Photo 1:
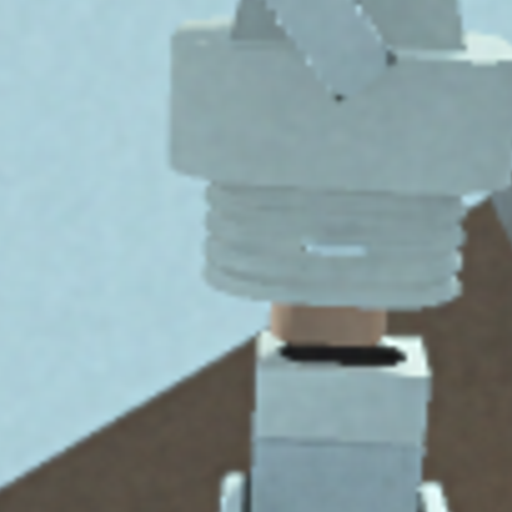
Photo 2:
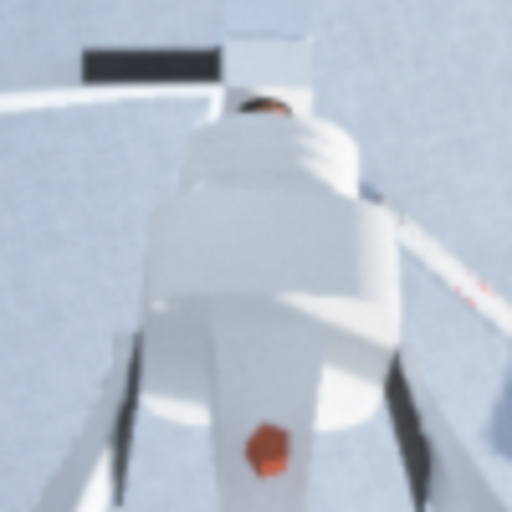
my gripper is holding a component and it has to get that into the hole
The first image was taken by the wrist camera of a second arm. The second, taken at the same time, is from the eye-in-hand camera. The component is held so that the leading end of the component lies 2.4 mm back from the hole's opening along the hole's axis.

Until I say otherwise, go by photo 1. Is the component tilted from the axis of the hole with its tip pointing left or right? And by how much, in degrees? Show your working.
Tip at (326, 336)
30 mm back along its center line: (338, 143)
If it were straight, that would be at (338, 143)
The difference has a component of 0.0 px right
At about 6.87 px/mm, that's 0.0 / 6.87 = 0.0 mm
Its rear end leans asin(0.0 / 30) = 0° that way
Answer: 0°

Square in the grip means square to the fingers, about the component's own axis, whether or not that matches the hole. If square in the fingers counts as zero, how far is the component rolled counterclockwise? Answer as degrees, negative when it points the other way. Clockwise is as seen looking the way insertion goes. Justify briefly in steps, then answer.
Across its tip, its midline runs from (272, 333) to (381, 339)
Square in the fingers, that would run from (272, 333) to (381, 339)
So it's rolled about 0°
Answer: 0
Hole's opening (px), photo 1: (341, 353)
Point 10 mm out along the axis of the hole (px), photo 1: (346, 291)
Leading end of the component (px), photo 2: (267, 134)
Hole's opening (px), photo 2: (263, 131)
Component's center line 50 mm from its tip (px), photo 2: (263, 396)
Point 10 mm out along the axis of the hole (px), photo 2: (262, 177)
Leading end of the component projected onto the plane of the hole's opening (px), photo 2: (267, 123)
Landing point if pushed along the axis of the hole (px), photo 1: (325, 350)
